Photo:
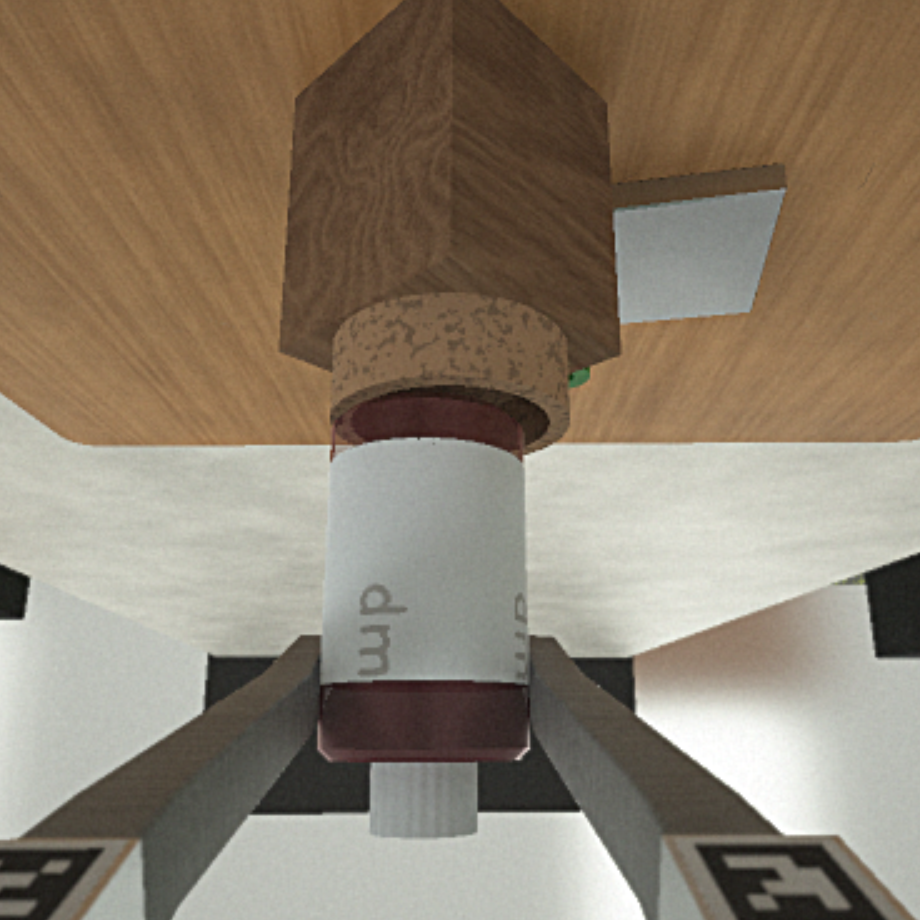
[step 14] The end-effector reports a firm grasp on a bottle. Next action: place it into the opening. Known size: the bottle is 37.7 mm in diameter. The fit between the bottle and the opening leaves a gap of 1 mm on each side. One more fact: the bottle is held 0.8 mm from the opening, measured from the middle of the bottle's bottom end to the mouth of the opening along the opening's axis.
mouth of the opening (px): (450,426)
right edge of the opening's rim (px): (548,427)
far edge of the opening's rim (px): (449,458)
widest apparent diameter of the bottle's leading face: 170 px
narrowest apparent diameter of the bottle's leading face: 63 px
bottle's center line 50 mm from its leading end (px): (425,684)
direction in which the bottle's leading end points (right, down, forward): [0.00, -0.96, 0.27]
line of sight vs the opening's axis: 69°
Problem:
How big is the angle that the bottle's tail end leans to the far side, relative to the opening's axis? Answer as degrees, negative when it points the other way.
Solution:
0
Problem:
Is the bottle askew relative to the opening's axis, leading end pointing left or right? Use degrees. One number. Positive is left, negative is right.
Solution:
0
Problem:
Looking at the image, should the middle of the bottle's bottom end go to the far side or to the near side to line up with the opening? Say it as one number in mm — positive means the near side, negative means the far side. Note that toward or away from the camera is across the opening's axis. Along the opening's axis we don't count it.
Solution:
-2
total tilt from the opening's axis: 0°
